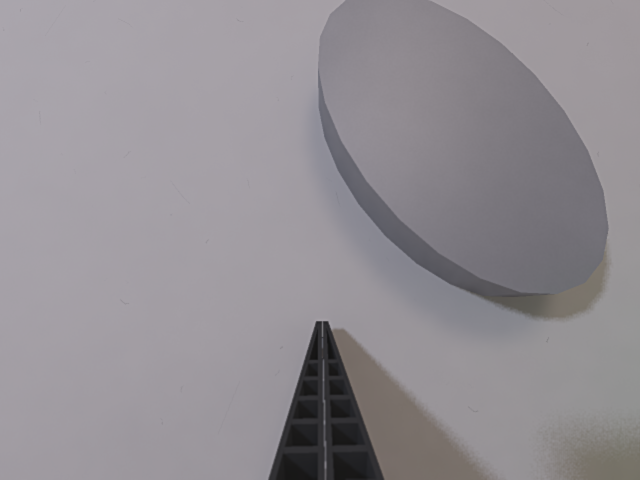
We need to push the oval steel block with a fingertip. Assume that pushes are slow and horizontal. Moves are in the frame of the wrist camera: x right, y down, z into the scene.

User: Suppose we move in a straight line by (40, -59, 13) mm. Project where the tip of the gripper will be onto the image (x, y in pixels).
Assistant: (408, 199)

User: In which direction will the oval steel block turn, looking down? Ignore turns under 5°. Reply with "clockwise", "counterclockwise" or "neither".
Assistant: neither

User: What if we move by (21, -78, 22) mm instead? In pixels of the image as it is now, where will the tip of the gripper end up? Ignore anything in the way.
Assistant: (364, 162)

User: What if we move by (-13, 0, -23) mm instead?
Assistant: (286, 356)
